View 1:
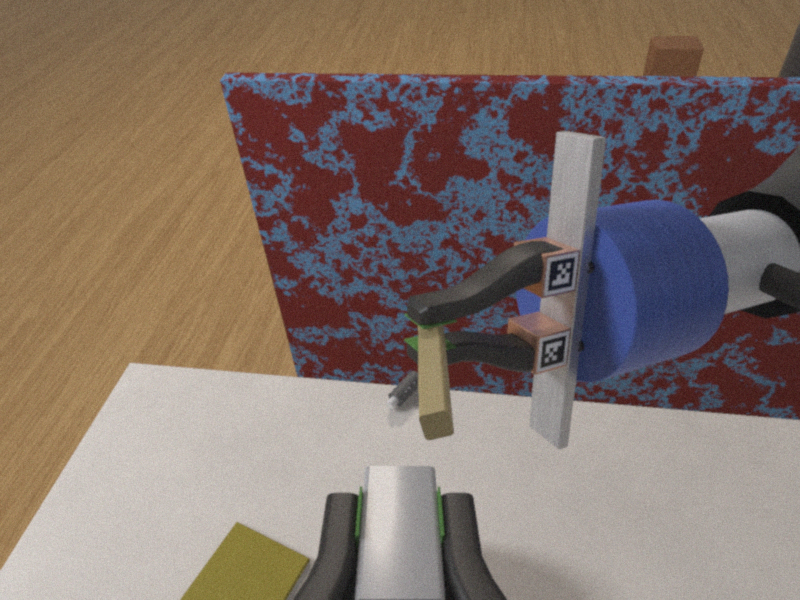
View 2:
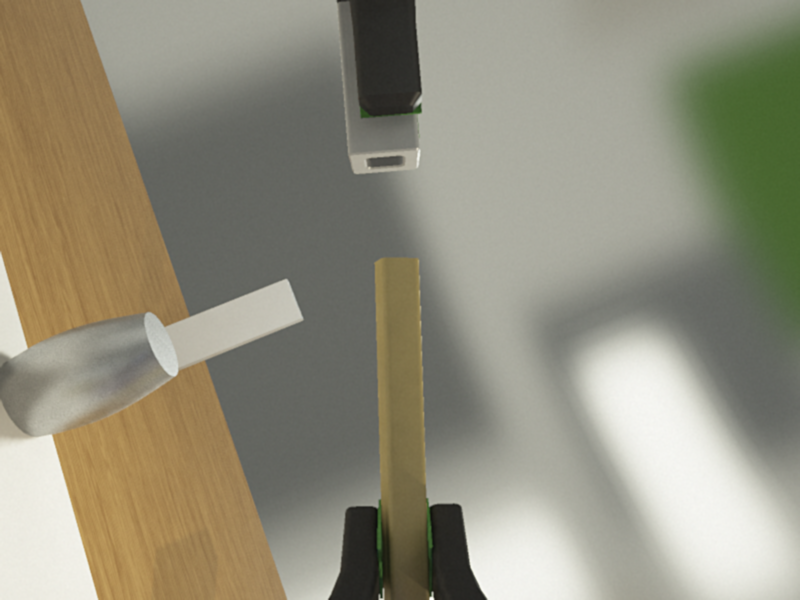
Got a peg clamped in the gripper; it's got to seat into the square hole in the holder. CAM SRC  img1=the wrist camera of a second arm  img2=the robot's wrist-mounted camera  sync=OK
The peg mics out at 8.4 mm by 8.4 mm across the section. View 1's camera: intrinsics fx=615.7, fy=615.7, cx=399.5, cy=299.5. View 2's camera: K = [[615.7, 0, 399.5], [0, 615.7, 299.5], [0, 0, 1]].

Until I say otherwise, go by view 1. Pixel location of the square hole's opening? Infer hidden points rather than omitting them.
(400, 492)
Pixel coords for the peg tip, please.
(436, 425)
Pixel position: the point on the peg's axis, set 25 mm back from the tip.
(434, 380)
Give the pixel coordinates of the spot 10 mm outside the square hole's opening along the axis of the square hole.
(400, 464)
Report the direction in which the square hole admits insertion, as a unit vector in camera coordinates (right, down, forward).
[0.00, 0.42, -0.91]
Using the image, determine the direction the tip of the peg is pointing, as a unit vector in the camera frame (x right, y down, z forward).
[-0.02, 0.38, -0.93]
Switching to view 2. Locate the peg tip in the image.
(396, 260)
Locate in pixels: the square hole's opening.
(385, 162)
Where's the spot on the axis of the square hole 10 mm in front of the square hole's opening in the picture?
(388, 203)
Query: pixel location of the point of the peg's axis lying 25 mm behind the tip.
(399, 374)
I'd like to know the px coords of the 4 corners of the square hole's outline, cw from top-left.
(365, 158), (403, 155), (403, 166), (367, 169)
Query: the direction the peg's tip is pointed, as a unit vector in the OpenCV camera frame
[-0.03, -1.00, 0.09]
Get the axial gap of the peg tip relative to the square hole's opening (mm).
25 mm
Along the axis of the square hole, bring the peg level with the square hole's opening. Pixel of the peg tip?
(387, 149)
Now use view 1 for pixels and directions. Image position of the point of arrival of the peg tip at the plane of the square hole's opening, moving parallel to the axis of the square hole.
(442, 490)
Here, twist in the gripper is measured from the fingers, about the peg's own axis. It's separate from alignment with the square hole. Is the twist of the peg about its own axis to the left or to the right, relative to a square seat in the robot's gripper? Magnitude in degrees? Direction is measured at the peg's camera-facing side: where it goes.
Left, 16°
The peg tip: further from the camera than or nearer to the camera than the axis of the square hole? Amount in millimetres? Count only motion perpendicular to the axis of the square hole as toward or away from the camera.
0 mm
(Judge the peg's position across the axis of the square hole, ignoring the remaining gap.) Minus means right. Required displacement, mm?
10 mm
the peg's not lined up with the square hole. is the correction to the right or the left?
to the left
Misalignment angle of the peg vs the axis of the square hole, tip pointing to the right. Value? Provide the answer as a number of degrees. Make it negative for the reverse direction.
-1
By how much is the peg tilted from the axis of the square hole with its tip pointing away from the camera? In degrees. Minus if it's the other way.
-3
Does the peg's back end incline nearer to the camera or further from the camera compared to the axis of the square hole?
Further
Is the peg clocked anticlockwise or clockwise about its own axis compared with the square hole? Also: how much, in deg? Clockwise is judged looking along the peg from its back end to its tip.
Clockwise, 16°
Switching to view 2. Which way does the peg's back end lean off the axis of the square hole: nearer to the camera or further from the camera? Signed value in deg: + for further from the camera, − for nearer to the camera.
-1
